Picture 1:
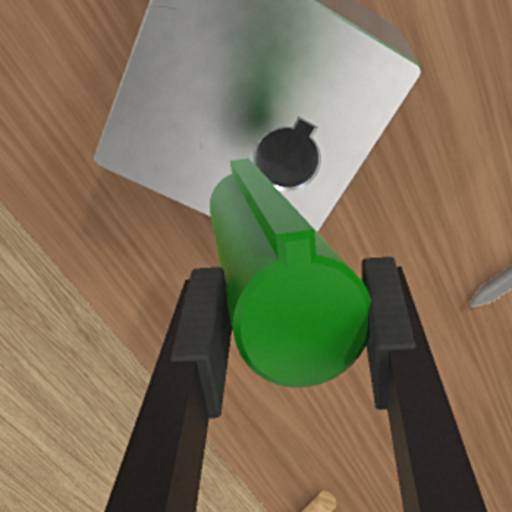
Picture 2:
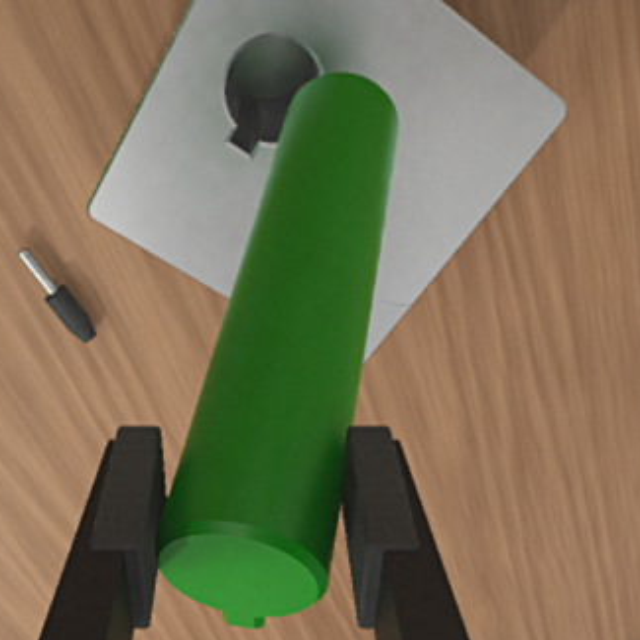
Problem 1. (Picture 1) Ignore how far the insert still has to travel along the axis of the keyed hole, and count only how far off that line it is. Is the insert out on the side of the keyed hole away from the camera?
Yes

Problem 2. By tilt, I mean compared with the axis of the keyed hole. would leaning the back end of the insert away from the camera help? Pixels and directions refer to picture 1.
yes

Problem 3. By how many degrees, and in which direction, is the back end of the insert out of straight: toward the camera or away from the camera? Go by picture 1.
19°, toward the camera

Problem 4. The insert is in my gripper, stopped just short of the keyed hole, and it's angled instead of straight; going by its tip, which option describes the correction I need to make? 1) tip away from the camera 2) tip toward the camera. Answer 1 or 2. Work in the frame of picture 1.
2

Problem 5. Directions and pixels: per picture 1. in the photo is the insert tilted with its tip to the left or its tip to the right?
left

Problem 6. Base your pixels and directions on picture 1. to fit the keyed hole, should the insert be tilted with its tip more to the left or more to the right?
right

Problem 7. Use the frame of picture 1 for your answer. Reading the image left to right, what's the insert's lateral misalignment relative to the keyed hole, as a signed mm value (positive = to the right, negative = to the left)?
-13.6 mm

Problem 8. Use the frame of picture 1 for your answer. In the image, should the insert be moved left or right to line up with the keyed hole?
Right

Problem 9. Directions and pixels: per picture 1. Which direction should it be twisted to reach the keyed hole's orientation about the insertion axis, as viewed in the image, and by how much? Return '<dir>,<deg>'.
clockwise,33
